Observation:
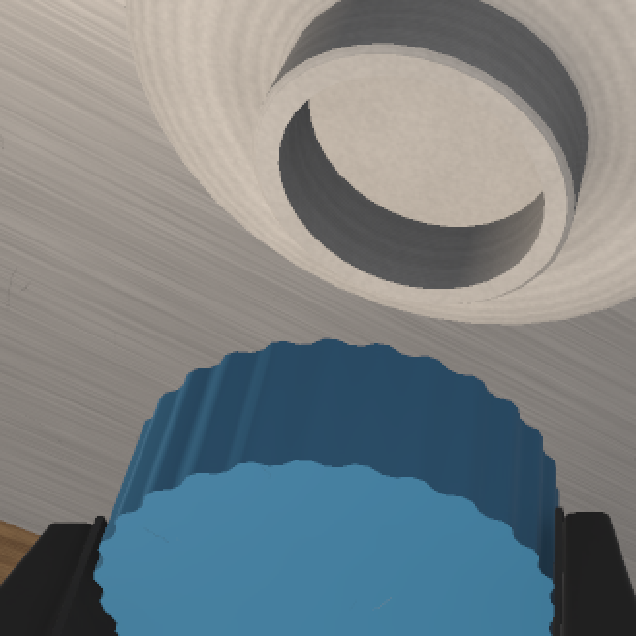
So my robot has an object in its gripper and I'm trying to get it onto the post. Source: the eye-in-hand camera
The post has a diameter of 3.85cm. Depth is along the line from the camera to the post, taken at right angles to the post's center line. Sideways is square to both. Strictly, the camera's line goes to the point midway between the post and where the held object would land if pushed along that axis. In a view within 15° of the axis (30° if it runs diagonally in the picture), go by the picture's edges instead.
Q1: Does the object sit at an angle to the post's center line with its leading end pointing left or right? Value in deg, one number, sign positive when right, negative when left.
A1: -6
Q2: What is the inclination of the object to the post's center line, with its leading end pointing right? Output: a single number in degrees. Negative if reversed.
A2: -6
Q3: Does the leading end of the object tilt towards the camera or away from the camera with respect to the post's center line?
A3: away
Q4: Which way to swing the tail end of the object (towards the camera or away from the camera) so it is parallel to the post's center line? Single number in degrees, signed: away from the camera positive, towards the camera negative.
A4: 5
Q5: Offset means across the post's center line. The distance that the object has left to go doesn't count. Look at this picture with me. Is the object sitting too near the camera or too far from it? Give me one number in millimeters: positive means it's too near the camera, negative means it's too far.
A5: -15.3 mm
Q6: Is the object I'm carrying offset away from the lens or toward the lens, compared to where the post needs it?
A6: It's offset away from the lens.
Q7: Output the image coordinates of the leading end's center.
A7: (352, 489)
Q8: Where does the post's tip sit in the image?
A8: (411, 191)
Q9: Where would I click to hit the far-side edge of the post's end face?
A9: (378, 293)
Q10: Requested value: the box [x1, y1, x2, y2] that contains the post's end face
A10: [256, 55, 567, 303]
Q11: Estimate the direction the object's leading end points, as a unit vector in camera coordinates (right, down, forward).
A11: [-0.01, -0.69, 0.73]
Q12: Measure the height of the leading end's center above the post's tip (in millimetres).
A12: 31.7
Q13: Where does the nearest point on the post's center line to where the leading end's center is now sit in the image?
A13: (337, 392)
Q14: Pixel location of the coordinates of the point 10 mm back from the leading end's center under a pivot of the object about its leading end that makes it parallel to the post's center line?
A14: (326, 567)
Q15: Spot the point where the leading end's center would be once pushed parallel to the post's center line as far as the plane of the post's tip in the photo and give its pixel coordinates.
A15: (418, 289)
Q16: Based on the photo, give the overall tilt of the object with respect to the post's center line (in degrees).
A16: 8
